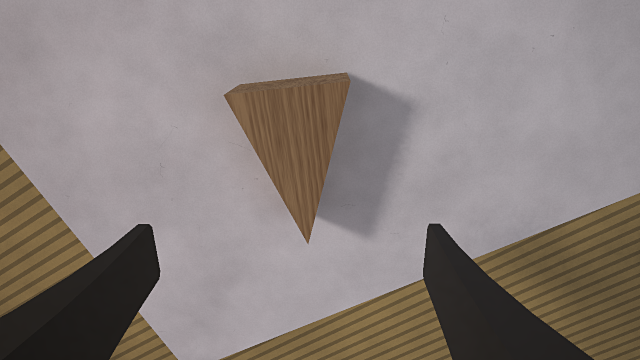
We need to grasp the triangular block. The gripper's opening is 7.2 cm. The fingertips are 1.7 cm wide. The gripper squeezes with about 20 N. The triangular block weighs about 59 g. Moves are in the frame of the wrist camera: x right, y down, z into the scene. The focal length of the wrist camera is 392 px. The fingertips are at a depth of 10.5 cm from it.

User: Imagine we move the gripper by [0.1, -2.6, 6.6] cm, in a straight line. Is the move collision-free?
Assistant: Yes

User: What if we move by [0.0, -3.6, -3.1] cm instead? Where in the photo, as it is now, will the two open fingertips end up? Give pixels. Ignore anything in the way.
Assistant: [87, 88] and [470, 86]

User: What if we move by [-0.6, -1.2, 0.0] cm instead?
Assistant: [135, 205] and [403, 205]
